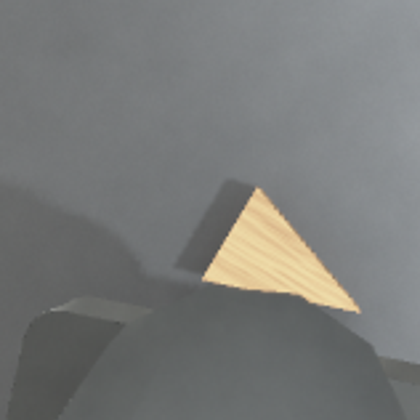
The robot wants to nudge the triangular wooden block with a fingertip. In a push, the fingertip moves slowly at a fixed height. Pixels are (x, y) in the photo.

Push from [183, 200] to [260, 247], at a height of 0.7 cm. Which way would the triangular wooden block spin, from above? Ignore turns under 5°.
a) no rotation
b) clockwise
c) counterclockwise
a
